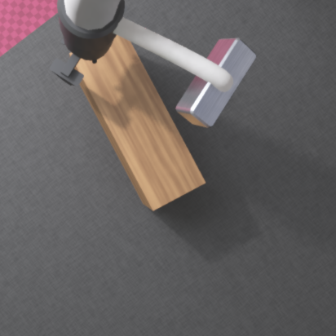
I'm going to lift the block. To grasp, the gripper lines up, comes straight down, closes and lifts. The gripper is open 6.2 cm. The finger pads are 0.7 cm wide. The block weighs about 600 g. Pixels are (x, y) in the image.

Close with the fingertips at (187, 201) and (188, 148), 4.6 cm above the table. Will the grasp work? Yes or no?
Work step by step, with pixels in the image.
Way in: clear.
The fingers overlap it by 3.4 cm from their tips.
They only catch its edge, so the first finger pushes it aside.
Answer: No
